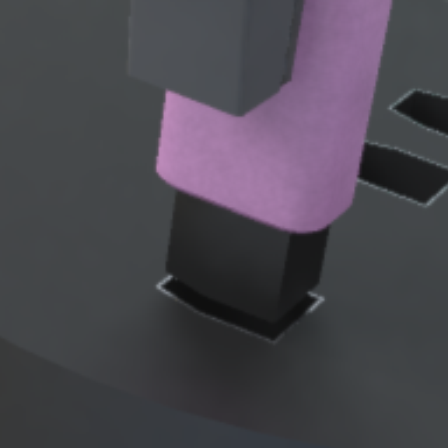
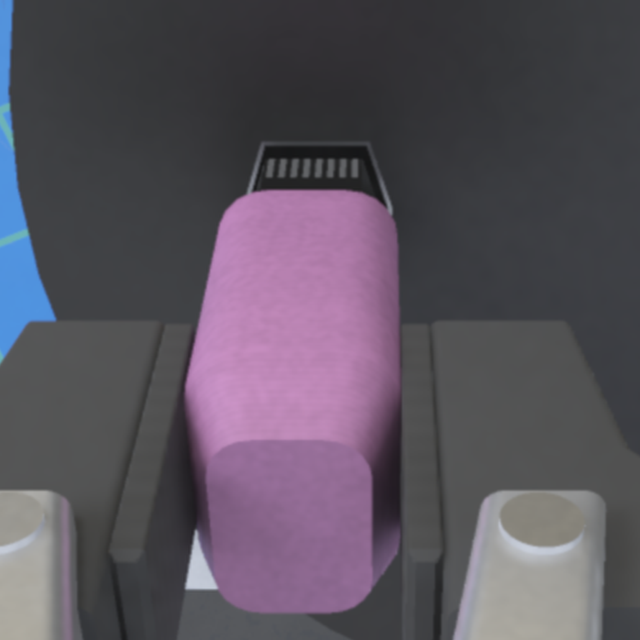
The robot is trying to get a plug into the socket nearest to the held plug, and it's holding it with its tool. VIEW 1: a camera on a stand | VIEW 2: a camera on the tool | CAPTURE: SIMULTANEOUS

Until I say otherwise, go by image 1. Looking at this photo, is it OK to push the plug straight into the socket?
Yes. It's lined up and straight, so slide it straight in.
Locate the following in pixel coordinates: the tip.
(239, 282)
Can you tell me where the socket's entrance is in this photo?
(237, 296)
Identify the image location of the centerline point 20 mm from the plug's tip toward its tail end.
(266, 119)
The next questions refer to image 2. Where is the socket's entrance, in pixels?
(317, 222)
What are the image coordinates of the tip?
(315, 231)
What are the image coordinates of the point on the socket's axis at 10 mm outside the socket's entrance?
(313, 275)
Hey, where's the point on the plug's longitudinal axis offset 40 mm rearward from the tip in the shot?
(292, 515)
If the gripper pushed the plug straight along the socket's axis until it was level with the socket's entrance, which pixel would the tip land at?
(316, 222)
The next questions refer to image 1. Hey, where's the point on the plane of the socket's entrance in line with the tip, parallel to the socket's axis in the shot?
(237, 296)
